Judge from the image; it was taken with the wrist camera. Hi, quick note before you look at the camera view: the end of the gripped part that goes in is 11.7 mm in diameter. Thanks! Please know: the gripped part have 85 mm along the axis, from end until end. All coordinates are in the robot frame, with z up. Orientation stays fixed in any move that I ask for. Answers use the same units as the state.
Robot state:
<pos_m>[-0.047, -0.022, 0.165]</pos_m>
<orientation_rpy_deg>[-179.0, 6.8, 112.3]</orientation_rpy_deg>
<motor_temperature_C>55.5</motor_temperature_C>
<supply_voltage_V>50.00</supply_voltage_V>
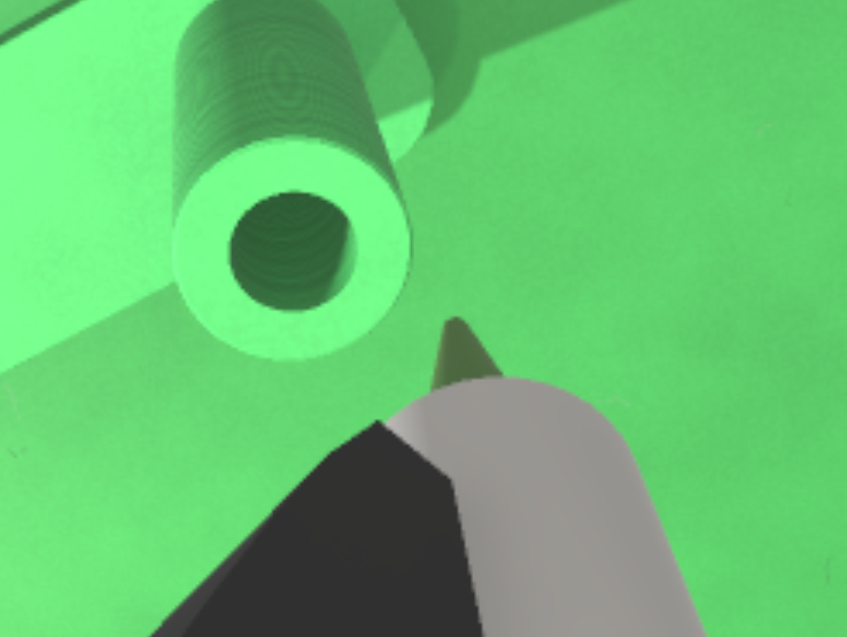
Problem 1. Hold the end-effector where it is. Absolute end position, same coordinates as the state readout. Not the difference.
[-0.047, -0.022, 0.165]
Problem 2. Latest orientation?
[-179.0, 6.8, 112.3]
